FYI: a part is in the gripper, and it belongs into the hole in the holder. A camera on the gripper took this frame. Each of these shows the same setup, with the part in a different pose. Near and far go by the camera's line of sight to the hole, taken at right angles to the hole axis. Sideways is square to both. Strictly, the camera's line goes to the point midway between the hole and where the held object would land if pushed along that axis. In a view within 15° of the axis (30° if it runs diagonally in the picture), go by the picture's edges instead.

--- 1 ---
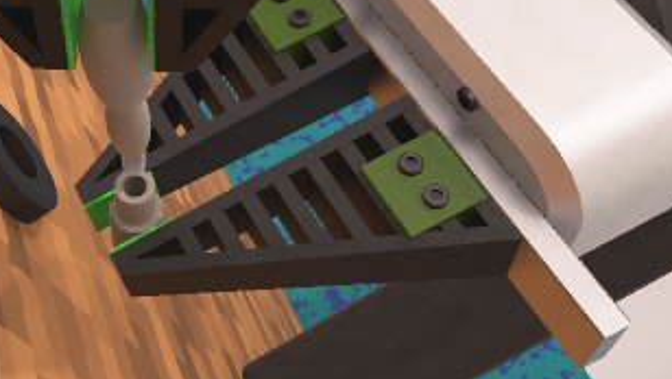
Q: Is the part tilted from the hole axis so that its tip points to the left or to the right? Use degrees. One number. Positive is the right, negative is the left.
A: 2
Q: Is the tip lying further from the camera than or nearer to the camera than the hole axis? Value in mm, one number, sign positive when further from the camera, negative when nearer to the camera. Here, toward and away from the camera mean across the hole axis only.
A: 2
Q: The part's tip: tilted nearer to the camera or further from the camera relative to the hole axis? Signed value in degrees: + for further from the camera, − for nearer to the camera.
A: 13
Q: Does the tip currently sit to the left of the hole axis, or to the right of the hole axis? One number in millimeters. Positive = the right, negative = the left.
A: 0
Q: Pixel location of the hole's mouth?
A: (134, 186)
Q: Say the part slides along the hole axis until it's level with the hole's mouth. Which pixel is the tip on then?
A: (135, 177)
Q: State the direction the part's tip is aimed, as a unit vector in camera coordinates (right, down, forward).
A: [0.08, 0.32, 0.94]
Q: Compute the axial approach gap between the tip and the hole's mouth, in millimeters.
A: 6

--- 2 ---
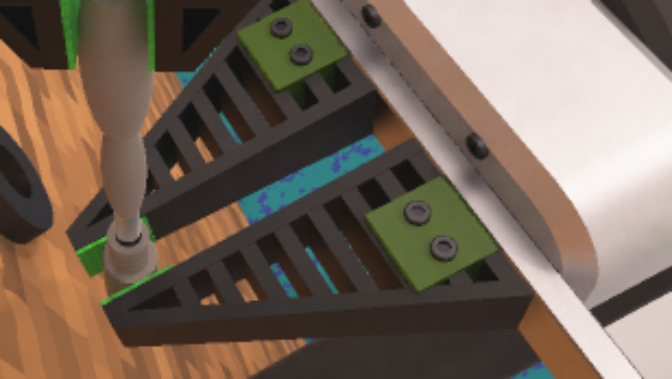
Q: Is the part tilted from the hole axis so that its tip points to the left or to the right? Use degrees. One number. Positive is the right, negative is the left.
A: 0
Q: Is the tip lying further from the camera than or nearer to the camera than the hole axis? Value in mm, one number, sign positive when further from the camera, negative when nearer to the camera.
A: 0
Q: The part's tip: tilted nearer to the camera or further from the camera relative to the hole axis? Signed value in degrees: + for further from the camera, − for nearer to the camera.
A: 0
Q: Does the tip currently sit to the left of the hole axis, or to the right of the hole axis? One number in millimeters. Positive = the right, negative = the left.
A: 0
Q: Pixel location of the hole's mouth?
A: (128, 235)
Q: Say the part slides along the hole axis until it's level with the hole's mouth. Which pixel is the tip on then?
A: (128, 235)
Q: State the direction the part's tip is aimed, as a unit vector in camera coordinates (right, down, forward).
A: [0.06, 0.53, 0.84]
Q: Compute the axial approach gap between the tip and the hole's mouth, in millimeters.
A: 2

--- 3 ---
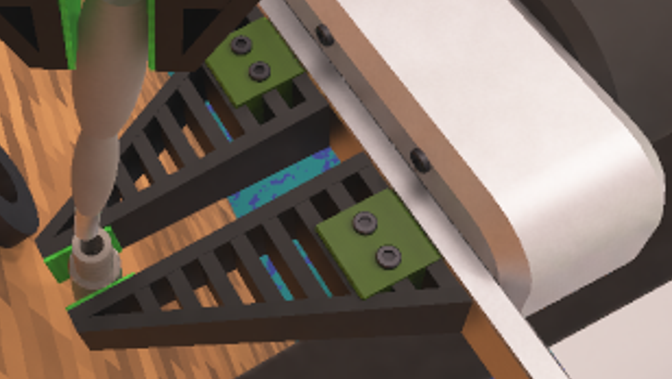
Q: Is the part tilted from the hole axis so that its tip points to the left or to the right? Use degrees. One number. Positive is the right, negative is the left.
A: -7
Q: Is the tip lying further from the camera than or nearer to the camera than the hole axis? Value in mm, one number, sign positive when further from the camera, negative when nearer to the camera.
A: -2
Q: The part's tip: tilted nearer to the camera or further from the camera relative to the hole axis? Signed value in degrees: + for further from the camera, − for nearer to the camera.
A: 1
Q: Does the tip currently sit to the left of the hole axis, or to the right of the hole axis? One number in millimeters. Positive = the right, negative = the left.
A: -1
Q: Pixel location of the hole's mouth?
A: (91, 244)
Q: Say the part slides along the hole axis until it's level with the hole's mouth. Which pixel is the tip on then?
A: (89, 255)
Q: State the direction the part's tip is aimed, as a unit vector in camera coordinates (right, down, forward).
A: [-0.07, 0.53, 0.85]
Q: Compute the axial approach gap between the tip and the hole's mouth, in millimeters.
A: 12

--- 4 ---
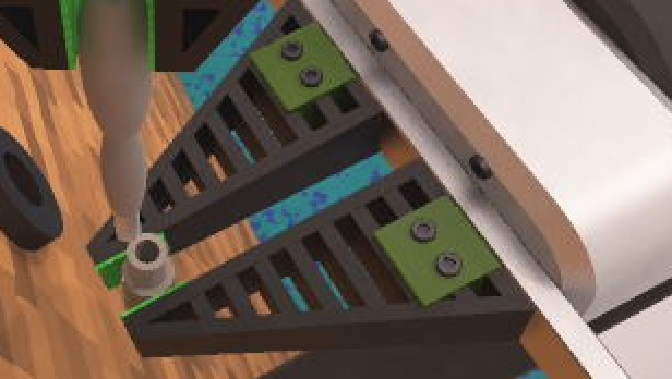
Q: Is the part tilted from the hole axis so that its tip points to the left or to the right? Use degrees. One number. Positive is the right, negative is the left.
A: 0
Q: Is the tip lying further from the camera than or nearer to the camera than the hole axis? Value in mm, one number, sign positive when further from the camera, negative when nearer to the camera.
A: -1
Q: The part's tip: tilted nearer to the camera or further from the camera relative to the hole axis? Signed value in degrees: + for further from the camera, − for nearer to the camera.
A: 0
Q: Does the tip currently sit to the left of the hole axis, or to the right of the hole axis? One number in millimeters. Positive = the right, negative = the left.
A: -3
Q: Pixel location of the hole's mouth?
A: (147, 251)
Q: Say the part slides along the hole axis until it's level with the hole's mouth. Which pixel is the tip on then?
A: (129, 256)
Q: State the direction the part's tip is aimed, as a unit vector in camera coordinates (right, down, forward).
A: [0.06, 0.53, 0.84]
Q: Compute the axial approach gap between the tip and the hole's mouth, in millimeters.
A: 11

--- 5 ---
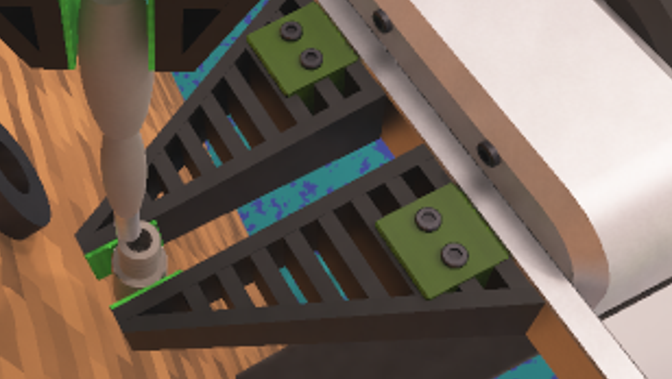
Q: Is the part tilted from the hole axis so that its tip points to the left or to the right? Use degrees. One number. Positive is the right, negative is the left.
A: 1
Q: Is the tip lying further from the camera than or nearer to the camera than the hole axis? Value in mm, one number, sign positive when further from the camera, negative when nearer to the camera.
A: 1
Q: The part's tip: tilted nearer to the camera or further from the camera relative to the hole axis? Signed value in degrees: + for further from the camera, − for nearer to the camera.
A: -1
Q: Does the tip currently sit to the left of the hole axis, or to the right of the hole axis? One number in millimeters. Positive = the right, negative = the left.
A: -2
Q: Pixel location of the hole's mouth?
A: (138, 239)
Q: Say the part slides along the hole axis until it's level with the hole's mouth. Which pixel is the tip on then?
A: (128, 235)
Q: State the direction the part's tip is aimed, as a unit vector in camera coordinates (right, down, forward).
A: [0.06, 0.53, 0.84]
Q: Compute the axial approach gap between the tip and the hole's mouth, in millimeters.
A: 2

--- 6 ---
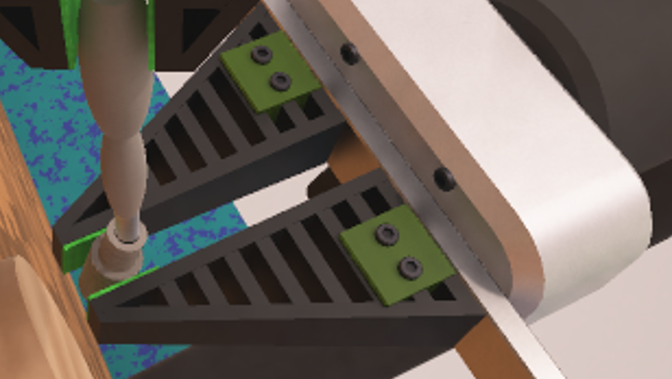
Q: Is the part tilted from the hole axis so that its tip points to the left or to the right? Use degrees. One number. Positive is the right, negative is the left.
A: 12
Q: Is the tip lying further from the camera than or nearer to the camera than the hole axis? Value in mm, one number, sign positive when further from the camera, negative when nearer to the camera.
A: -4
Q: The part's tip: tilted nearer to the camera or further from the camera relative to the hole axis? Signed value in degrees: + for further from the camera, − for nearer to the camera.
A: 7
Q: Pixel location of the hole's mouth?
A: (127, 232)
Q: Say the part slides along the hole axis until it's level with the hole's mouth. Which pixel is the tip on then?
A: (120, 247)
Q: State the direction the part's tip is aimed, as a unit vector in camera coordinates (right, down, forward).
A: [0.06, 0.53, 0.84]
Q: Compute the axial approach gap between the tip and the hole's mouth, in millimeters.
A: 7

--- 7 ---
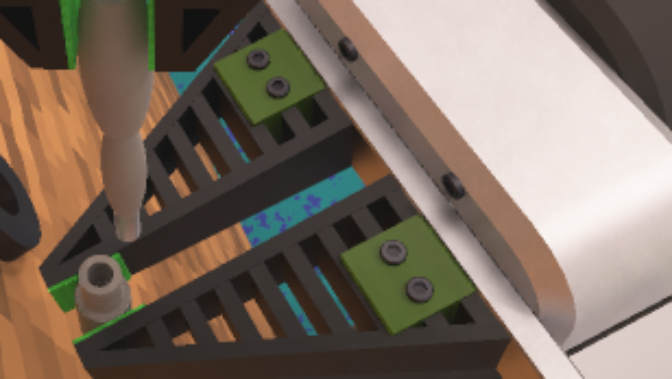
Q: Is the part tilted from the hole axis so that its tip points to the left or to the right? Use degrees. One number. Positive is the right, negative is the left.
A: 0
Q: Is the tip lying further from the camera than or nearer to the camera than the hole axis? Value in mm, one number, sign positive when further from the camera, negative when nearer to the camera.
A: 7
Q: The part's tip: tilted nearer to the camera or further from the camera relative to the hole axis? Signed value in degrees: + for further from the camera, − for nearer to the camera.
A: 0
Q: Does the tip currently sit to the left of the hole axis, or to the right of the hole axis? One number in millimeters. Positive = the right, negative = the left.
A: 6
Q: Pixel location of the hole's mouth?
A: (99, 274)
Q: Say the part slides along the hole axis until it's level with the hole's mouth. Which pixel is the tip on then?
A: (128, 237)
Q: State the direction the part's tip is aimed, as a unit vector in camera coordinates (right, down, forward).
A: [0.06, 0.53, 0.84]
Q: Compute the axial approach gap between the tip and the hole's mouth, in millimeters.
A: 2
